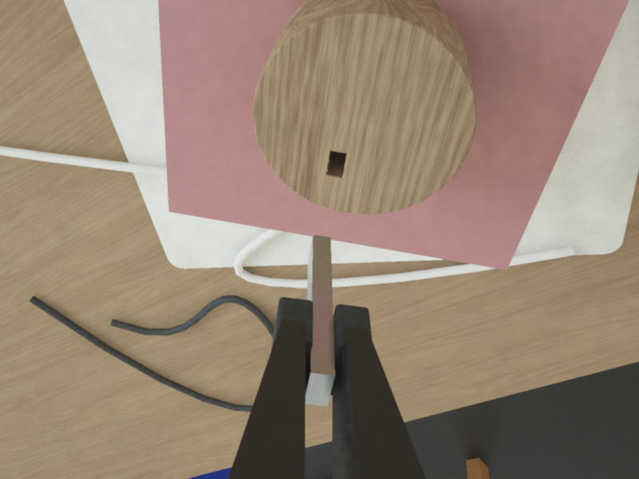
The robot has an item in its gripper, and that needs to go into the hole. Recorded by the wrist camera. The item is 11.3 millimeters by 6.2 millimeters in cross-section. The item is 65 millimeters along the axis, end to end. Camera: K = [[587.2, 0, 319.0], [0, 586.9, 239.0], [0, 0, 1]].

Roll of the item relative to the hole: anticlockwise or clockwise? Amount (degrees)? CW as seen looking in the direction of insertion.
2 deg clockwise
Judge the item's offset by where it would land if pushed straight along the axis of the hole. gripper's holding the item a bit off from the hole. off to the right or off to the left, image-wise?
to the left
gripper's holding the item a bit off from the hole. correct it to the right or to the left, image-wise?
to the right
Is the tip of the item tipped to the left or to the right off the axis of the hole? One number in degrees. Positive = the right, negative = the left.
-6
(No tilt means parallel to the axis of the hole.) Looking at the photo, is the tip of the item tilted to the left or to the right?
To the left.
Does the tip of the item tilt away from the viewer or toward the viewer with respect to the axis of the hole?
away
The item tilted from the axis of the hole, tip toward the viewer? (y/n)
no
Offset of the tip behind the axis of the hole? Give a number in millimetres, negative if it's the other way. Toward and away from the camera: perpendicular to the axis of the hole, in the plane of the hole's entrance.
-0.4
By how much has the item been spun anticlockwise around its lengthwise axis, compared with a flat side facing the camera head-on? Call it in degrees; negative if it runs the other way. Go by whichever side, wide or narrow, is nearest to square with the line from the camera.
-9
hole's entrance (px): (336, 164)
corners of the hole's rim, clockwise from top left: (330, 151), (346, 153), (342, 177), (326, 175)
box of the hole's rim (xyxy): [326, 151, 346, 177]
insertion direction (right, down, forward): [0.12, -0.63, 0.77]
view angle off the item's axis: 34 deg
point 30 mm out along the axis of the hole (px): (329, 206)
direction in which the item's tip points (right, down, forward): [0.00, -0.54, 0.84]
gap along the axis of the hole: 56.5 mm
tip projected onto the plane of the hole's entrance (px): (334, 163)
